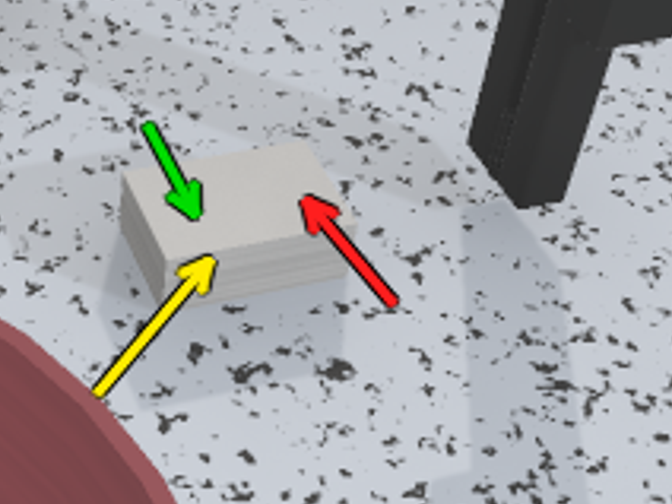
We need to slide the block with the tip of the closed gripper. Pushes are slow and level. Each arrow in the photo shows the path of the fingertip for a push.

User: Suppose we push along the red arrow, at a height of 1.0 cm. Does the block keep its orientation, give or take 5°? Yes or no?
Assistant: No
